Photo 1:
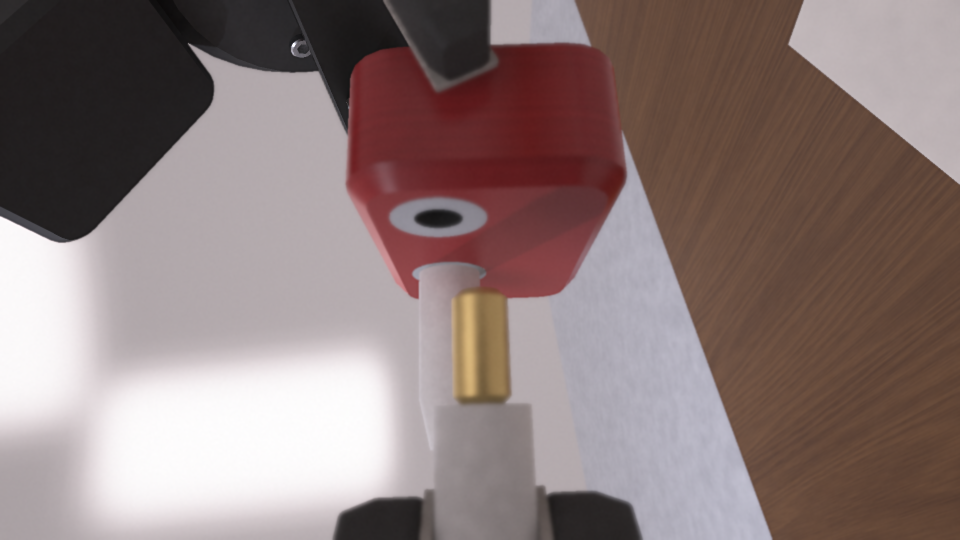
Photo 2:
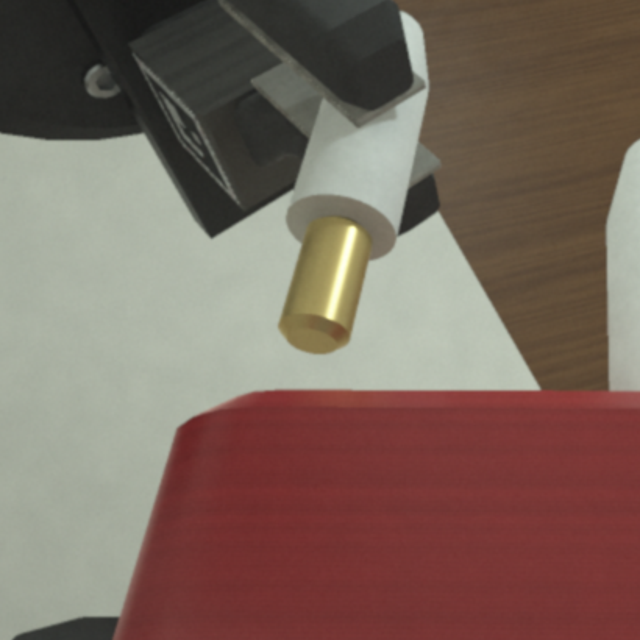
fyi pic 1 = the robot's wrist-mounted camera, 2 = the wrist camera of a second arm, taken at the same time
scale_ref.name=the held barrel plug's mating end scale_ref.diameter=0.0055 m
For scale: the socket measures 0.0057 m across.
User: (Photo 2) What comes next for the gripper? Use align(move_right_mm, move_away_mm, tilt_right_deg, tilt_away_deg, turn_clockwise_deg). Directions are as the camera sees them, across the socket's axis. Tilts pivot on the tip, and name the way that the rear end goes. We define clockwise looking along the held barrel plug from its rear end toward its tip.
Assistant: align(4.3, -6.1, -2, 1, 0)
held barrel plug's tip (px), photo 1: x=479, y=291
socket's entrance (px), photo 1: x=438, y=218
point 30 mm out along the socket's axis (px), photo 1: x=440, y=498
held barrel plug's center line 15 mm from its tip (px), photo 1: x=483, y=450
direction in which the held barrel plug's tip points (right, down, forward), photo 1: [-0.03, -0.96, 0.27]
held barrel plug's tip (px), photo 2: x=312, y=341
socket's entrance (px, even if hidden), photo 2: x=356, y=445
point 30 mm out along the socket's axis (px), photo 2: x=410, y=121
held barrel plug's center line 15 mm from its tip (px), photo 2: x=351, y=193
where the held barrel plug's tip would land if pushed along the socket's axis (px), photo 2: x=283, y=471
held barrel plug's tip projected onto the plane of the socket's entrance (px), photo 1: x=476, y=194
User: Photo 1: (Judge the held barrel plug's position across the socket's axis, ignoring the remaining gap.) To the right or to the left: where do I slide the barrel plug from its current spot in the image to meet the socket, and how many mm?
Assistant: To the left, 4 mm
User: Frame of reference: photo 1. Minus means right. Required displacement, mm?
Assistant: 4 mm
